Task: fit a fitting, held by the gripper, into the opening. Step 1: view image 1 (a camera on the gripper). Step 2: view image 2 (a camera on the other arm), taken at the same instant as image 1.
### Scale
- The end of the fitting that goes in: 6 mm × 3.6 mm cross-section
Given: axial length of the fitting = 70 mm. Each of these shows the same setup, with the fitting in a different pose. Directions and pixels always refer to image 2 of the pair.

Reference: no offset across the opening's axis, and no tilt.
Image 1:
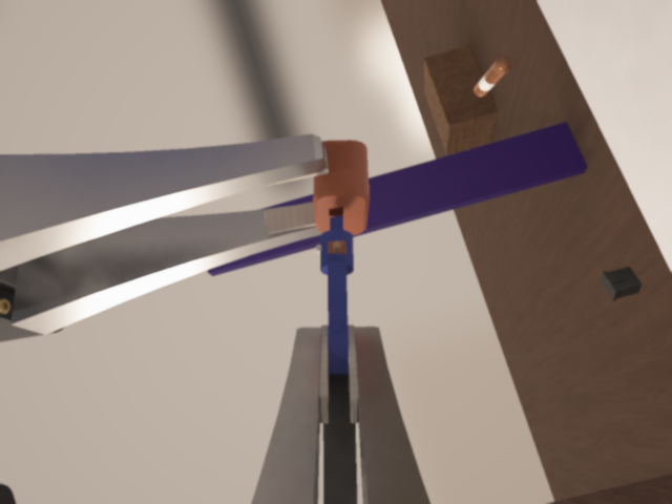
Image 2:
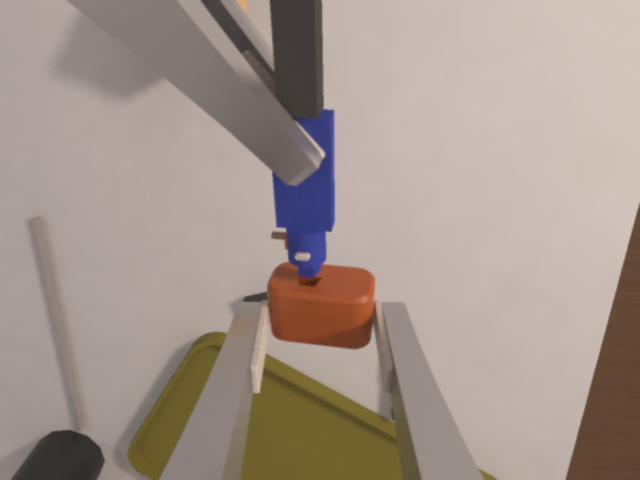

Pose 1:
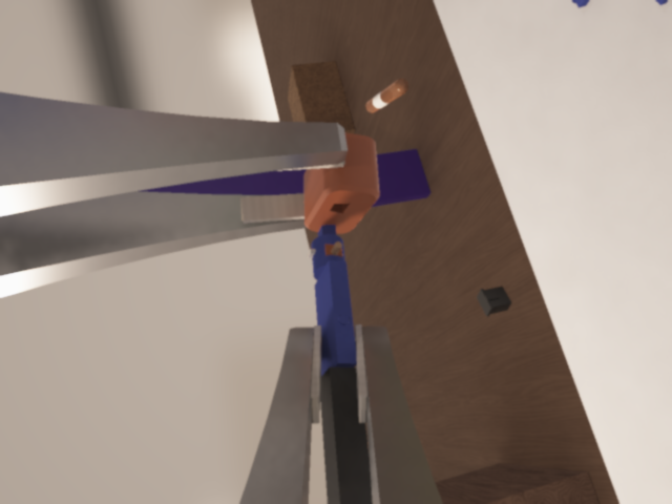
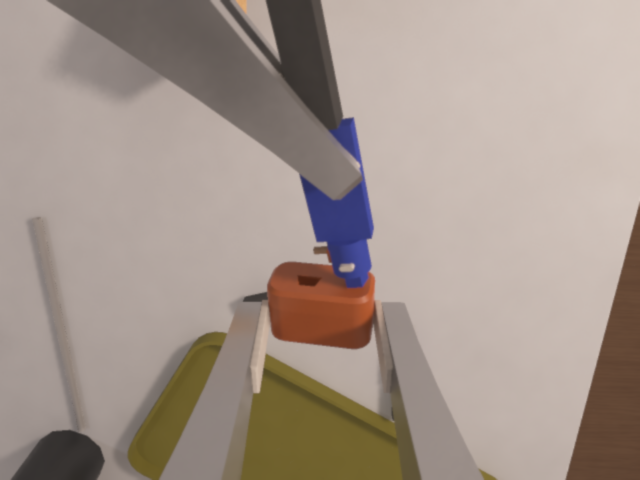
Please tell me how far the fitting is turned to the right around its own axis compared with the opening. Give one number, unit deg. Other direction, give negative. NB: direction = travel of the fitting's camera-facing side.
-1
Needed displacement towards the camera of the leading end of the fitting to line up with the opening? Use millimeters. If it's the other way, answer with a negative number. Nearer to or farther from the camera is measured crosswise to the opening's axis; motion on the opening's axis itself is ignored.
-2.1
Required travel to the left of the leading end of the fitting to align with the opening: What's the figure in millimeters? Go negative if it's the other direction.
11.9
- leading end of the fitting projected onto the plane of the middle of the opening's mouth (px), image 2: [355, 285]

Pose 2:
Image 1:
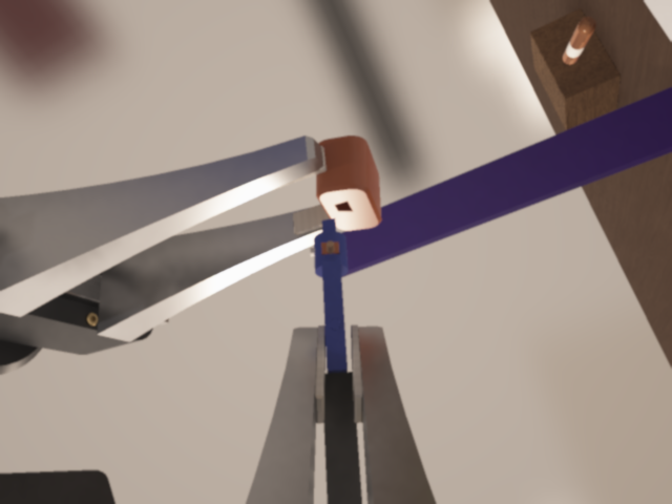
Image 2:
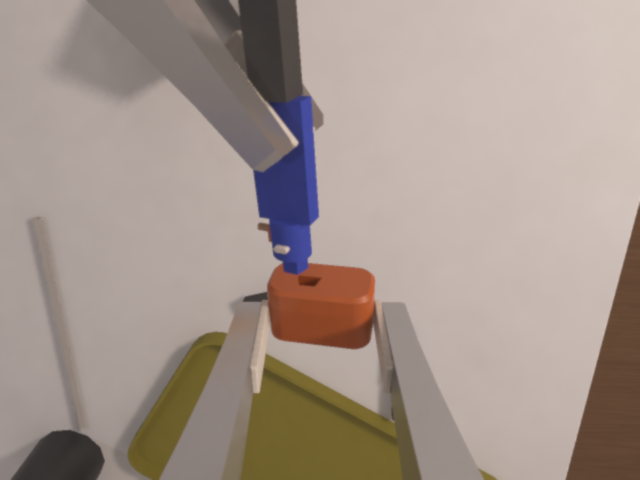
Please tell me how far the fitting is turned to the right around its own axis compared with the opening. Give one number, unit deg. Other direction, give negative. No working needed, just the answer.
-14
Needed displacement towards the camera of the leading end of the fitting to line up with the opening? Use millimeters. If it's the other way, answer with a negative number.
-2.8
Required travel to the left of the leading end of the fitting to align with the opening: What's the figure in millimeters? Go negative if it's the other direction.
-3.3
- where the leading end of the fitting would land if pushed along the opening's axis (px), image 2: [295, 288]

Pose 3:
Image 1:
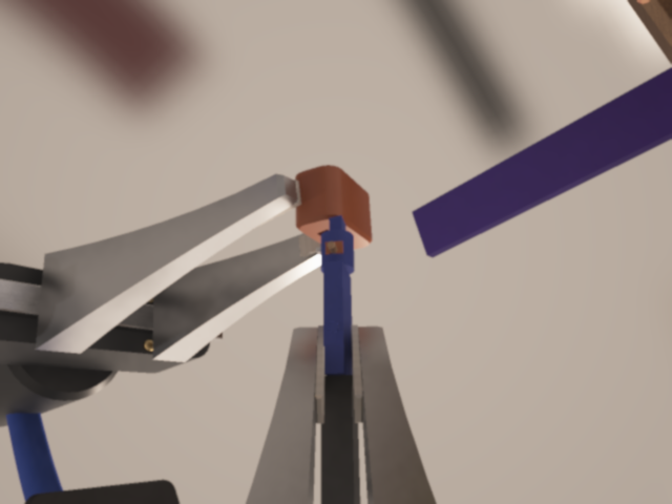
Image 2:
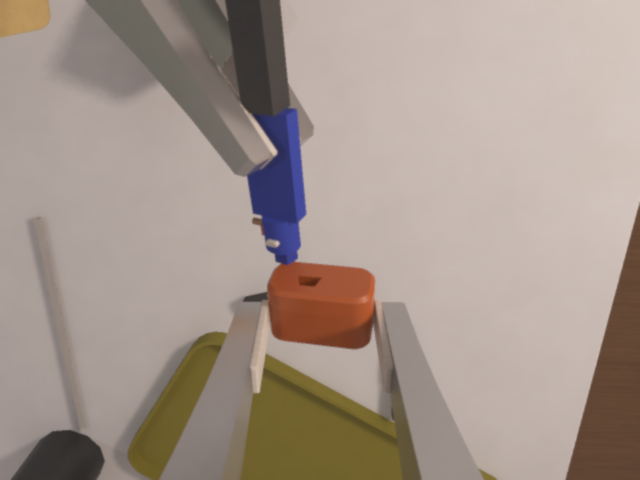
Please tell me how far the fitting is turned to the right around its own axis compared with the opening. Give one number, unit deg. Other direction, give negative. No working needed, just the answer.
-17
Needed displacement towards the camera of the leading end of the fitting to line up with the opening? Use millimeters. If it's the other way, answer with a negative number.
9.2
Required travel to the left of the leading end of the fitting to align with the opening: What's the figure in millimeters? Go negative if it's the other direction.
-5.6
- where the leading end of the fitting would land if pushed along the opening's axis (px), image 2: [285, 261]

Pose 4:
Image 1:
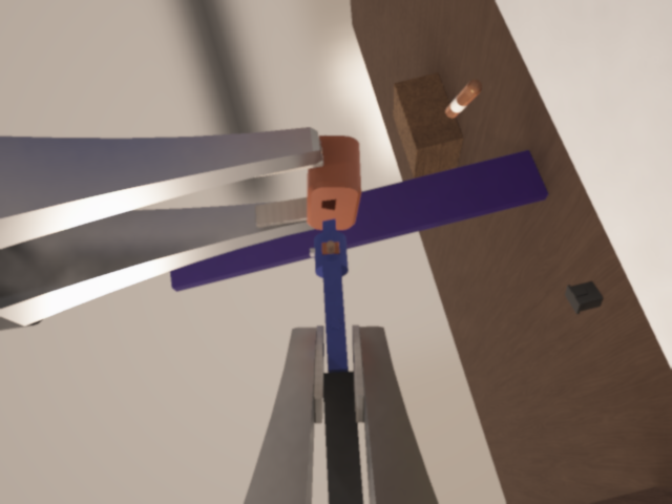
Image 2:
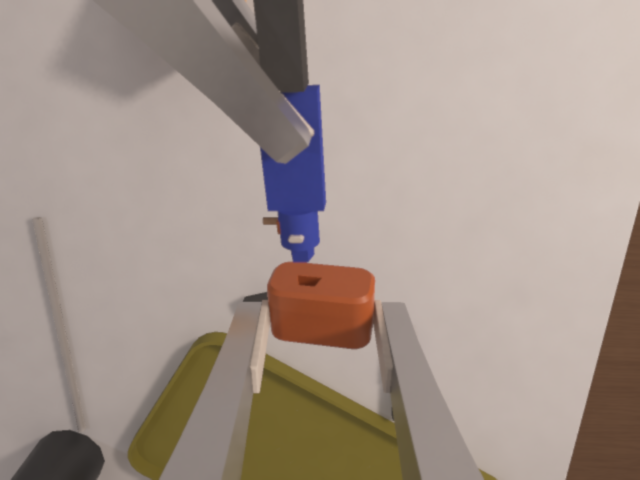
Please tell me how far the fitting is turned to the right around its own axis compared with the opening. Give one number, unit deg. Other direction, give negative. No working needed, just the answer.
4
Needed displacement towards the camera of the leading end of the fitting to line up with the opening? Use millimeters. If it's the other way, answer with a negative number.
0.2
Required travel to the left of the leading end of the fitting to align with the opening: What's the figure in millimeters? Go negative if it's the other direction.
-1.3
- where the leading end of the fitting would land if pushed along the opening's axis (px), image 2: [302, 280]

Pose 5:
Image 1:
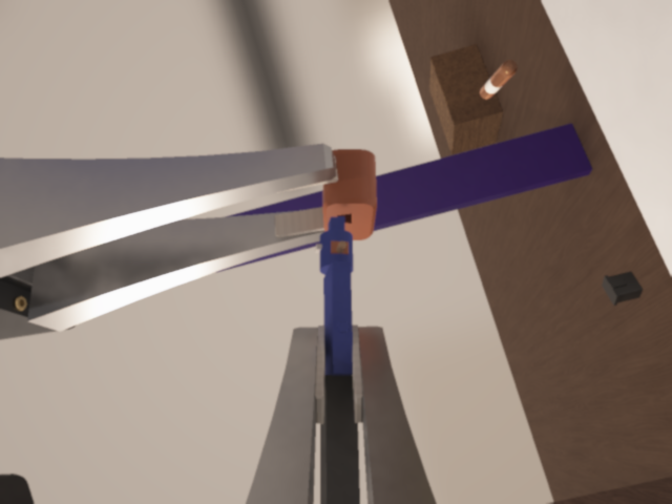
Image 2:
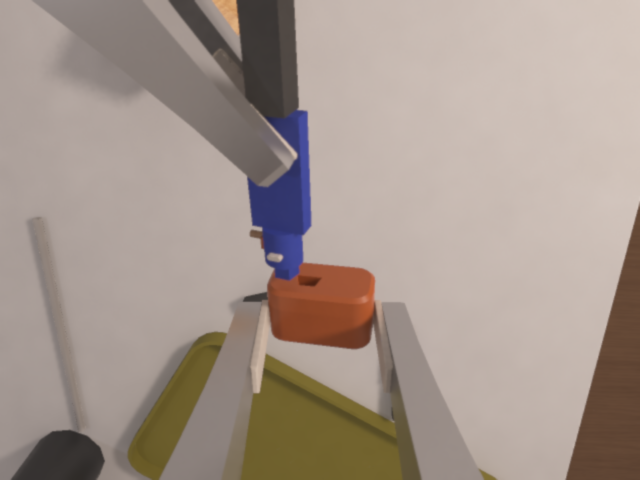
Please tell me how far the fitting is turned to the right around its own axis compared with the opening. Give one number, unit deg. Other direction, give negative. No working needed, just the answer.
-11
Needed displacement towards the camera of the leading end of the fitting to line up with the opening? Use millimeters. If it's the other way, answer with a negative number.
-1.0
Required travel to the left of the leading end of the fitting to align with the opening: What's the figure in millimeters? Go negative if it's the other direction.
-5.6
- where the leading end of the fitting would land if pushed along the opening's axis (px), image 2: [286, 284]
